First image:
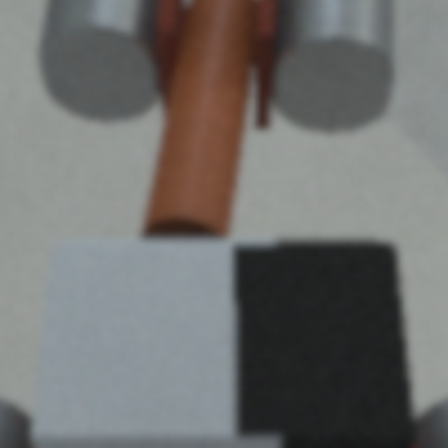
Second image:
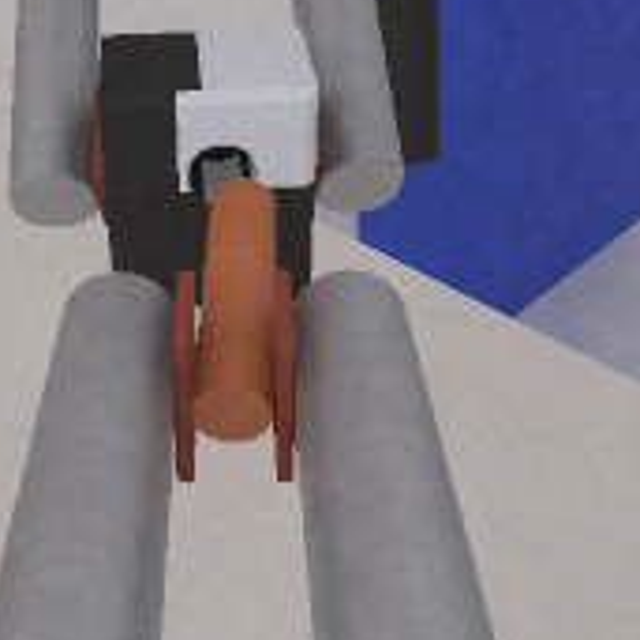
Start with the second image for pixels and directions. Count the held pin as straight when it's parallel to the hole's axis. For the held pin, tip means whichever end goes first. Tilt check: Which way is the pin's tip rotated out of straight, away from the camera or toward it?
The tip is rotated 2° toward the camera.
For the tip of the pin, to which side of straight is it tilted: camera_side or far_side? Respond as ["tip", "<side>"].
["tip", "camera_side"]
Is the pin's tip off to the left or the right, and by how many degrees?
The right, 7°
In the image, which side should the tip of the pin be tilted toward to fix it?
Left
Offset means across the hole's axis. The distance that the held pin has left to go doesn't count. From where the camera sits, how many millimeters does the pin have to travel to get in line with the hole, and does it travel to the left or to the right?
2.3 mm, to the left
